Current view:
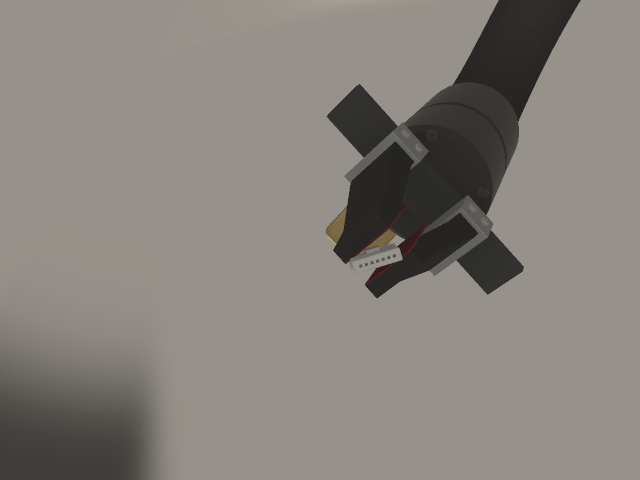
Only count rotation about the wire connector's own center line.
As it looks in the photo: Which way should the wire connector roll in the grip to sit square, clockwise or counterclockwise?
Counterclockwise
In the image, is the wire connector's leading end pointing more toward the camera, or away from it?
Toward
